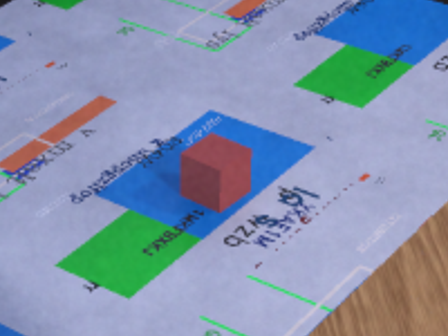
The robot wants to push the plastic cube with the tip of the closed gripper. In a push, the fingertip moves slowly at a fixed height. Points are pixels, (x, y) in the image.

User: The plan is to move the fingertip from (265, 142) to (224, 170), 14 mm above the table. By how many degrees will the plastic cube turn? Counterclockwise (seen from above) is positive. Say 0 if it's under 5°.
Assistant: -27
